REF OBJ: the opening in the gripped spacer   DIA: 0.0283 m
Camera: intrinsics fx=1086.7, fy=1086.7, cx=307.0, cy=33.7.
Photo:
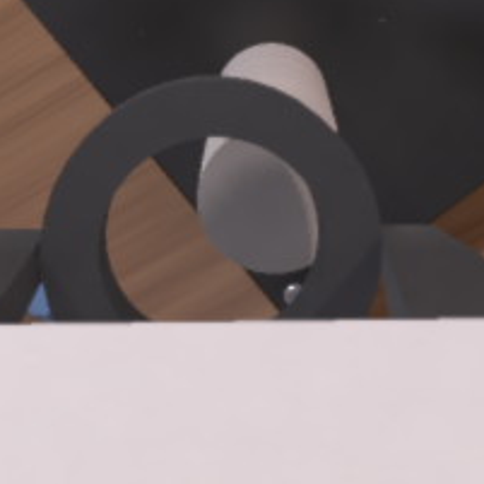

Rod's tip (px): [274, 199]
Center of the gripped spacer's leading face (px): [212, 233]
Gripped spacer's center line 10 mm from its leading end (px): [213, 249]
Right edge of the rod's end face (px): [352, 202]
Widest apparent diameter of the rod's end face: 155 px
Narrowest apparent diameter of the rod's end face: 148 px
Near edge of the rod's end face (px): [278, 124]
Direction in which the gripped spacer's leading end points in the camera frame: [-0.09, -0.02, 1.00]
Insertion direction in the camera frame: [-0.04, -0.17, 0.99]
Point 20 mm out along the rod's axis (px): [276, 250]
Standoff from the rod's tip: 10.2 mm
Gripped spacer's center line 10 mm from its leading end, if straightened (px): [209, 261]
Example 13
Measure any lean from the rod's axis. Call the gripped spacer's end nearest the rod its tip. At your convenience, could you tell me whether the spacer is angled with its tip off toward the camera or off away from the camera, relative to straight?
Away
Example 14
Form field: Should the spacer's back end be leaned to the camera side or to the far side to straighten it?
The back end should be leaned 9° to the far side.
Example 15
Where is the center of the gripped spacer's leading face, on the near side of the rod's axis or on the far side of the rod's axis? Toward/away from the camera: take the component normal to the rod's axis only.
Far side
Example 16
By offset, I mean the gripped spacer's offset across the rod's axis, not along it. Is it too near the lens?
No
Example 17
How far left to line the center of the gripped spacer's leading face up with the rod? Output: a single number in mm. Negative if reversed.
-8.4
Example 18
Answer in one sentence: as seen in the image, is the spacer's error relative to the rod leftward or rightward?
Its error is leftward.
